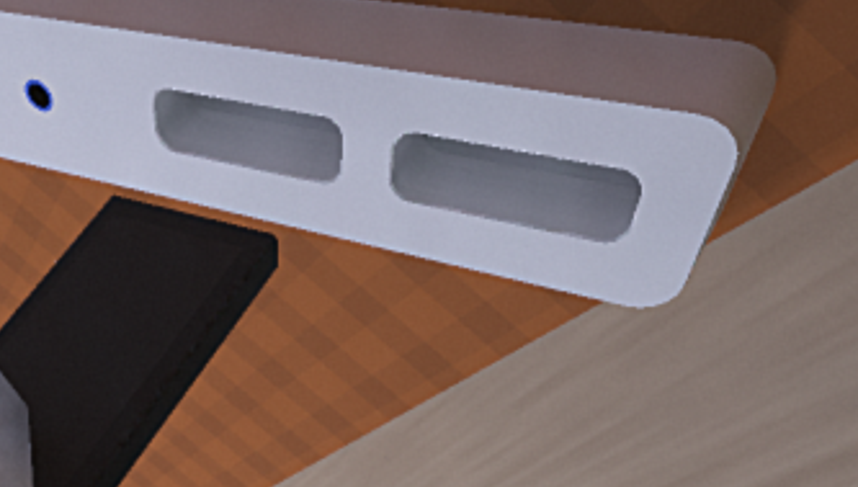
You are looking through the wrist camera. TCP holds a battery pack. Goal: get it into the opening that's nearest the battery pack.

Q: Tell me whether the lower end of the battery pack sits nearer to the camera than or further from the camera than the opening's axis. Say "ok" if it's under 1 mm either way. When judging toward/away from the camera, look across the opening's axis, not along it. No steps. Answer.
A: nearer
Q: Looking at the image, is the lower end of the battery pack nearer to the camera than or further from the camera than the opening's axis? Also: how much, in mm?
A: 3 mm nearer
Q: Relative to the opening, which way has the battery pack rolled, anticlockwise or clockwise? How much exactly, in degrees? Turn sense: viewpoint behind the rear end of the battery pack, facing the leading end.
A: 0.0 deg
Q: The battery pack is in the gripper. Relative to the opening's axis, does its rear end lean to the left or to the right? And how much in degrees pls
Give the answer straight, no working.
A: 0.0 deg
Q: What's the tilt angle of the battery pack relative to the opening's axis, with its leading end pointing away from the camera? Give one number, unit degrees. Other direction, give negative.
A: 0.0
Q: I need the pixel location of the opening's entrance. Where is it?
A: (243, 135)
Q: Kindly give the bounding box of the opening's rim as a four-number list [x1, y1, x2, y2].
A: [150, 87, 342, 185]
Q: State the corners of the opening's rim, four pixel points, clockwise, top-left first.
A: (150, 87), (342, 121), (340, 185), (159, 147)
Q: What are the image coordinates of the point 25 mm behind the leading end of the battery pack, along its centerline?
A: (122, 319)
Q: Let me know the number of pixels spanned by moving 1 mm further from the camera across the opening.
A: 3.9
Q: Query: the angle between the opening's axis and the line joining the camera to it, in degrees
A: 45.1
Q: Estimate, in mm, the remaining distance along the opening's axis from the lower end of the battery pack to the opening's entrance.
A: 28 mm
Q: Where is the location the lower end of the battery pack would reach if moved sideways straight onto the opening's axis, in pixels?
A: (171, 226)
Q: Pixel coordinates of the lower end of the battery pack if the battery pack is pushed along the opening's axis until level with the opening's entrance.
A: (264, 138)
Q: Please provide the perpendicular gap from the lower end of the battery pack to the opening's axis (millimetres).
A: 5
